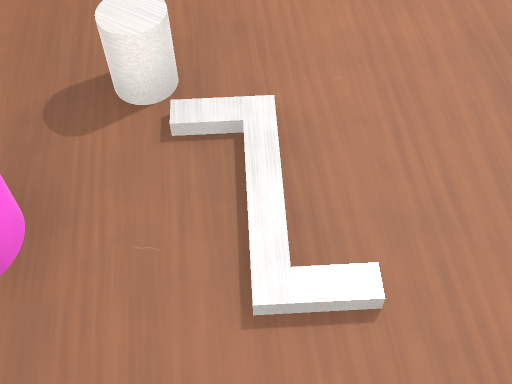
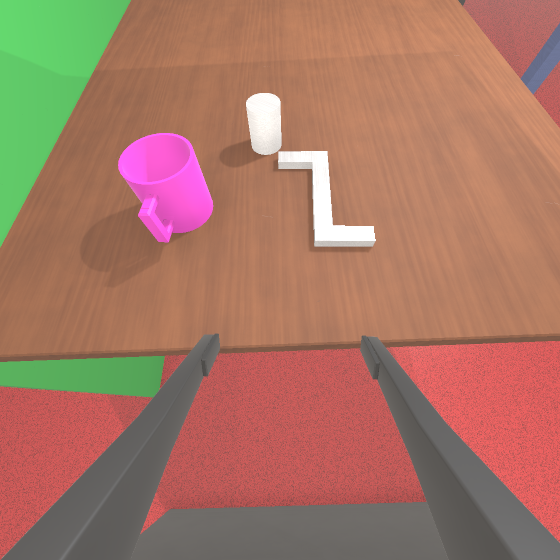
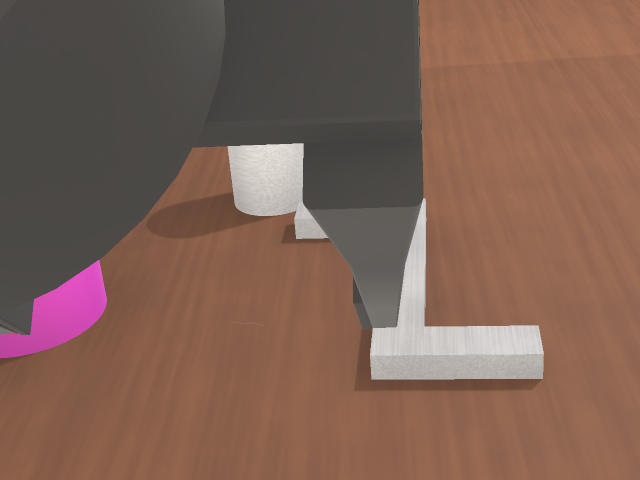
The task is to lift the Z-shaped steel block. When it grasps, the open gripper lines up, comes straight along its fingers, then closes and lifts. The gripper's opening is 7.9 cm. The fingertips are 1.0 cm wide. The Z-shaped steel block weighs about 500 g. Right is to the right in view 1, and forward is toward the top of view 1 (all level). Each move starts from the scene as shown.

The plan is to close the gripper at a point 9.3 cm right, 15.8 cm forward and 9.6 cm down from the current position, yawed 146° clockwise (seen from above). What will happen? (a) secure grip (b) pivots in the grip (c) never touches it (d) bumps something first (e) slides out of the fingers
c

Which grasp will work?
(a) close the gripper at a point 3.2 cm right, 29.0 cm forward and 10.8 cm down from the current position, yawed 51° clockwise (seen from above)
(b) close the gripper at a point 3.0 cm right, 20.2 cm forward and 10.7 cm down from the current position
(b)

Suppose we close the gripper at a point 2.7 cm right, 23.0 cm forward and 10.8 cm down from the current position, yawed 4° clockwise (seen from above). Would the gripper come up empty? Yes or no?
No

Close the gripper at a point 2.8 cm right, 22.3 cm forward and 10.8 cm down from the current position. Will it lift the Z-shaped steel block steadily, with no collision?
Yes.

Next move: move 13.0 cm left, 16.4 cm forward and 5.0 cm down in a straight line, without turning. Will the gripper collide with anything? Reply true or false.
true

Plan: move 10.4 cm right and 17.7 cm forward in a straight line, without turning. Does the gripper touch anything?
No.
